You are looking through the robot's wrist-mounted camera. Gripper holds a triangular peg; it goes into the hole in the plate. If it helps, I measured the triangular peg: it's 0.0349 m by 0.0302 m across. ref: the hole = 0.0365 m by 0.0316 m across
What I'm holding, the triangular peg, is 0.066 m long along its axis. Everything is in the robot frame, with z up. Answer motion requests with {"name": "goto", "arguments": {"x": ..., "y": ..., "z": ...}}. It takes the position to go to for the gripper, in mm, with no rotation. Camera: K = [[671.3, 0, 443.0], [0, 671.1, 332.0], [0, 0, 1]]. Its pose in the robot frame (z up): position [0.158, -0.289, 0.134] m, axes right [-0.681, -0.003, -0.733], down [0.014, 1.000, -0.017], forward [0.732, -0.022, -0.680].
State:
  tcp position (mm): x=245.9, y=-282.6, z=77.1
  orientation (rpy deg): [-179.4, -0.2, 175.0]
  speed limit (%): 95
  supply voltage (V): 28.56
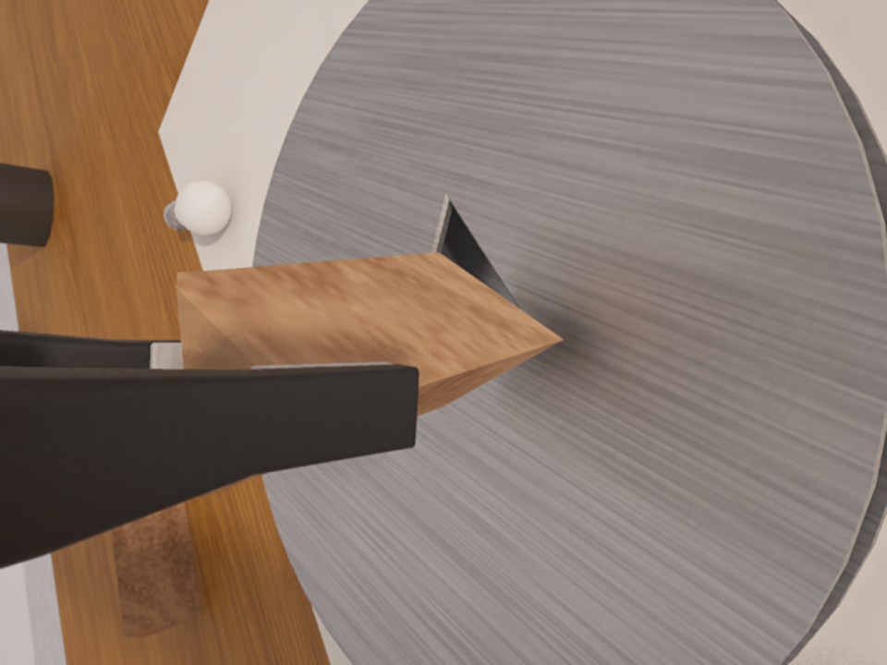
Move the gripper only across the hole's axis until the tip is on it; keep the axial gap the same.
{"name": "goto", "arguments": {"x": 265.6, "y": -296.3, "z": 77.1}}
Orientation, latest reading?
[-179.4, -0.2, 175.0]
